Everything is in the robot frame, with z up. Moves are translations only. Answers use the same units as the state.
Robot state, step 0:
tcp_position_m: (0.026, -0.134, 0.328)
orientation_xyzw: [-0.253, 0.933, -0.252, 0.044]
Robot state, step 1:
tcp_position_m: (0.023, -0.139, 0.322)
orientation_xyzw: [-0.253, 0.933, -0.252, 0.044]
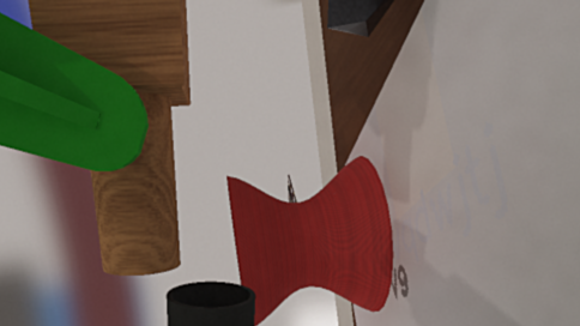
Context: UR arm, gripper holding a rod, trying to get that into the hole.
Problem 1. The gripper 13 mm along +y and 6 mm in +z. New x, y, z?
(0.023, -0.126, 0.328)
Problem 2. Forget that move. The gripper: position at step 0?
(0.026, -0.134, 0.328)
